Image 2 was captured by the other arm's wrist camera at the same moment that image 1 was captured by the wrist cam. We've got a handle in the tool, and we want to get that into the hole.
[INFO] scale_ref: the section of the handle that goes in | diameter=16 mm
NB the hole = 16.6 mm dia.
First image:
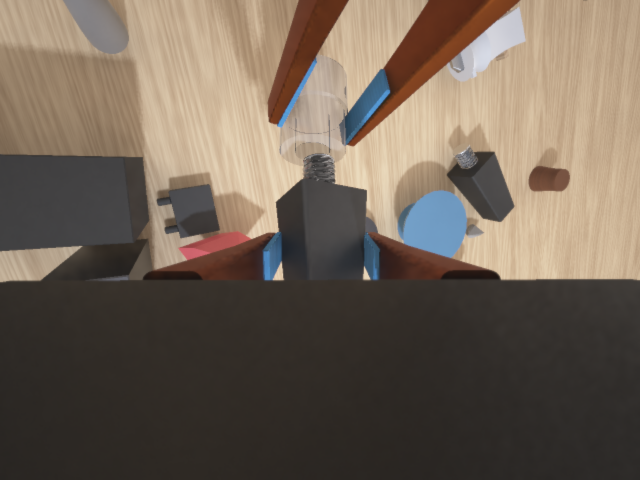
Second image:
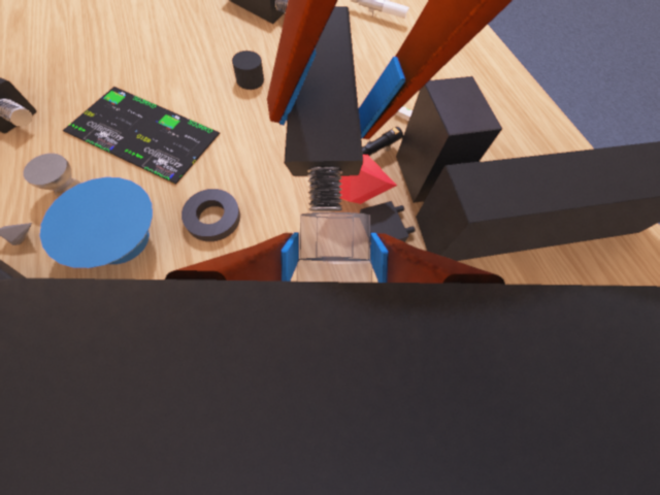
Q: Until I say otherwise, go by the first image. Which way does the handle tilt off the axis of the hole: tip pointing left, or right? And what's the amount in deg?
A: Left, 2°

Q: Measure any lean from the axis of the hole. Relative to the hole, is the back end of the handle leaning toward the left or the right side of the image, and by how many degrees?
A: Toward the right side, 2 degrees

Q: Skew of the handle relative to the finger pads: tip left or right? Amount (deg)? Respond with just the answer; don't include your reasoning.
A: Left, 2°

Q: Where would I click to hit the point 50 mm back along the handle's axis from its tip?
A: x=321, y=262

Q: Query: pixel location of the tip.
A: x=318, y=160

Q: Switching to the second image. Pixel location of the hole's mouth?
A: x=335, y=215

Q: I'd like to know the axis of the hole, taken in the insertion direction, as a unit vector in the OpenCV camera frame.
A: [-0.01, 1.00, 0.00]

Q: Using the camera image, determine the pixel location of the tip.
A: x=325, y=210

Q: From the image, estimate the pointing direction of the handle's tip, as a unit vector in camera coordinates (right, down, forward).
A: [0.01, 1.00, 0.01]

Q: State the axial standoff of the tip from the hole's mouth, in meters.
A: 0.0023 m

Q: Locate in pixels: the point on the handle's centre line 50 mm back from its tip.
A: x=323, y=100

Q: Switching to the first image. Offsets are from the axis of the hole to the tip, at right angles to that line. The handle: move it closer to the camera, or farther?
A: Closer

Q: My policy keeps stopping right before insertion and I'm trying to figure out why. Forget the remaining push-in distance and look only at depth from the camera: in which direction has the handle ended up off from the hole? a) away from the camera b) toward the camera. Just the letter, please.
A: a

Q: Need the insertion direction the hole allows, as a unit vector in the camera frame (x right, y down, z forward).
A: [0.00, -0.97, 0.24]

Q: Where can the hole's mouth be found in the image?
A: x=312, y=152

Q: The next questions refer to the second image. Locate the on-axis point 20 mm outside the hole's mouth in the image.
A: x=335, y=170

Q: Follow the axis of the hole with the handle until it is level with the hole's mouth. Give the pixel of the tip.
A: x=325, y=215

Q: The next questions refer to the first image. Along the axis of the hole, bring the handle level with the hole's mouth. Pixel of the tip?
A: x=318, y=156

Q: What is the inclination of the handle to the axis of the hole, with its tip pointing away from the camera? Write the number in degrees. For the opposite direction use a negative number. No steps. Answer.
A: 0
